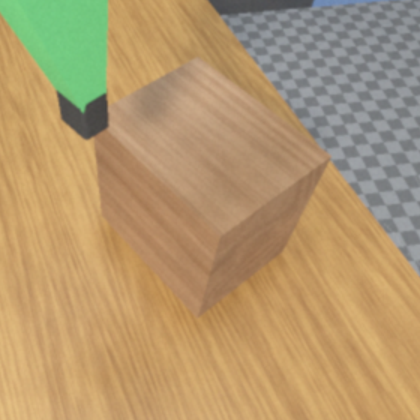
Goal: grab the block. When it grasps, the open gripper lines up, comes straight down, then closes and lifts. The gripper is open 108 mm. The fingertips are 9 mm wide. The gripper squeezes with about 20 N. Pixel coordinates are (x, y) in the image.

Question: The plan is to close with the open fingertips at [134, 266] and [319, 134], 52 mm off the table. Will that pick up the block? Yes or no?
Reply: Yes
